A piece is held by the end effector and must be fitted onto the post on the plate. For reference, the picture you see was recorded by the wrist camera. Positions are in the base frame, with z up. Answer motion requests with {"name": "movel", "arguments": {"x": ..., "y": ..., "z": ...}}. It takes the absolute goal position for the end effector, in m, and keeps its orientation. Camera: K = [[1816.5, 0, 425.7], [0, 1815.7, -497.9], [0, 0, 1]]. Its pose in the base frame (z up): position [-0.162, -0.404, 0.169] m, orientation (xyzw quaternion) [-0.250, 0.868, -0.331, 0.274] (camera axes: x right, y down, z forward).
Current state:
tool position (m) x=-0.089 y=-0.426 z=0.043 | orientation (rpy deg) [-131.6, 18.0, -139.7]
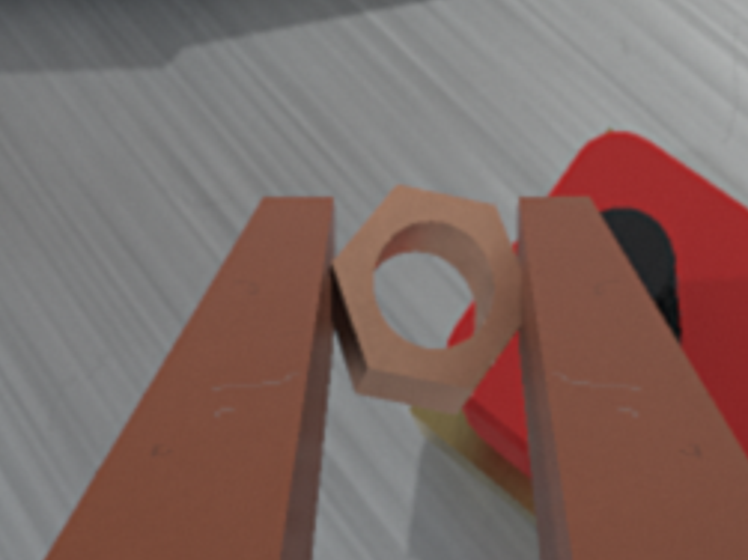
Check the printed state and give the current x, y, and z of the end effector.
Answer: x=-0.089 y=-0.426 z=0.043
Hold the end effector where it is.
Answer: {"name": "movel", "arguments": {"x": -0.089, "y": -0.426, "z": 0.043}}
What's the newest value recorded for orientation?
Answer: [-131.6, 18.0, -139.7]
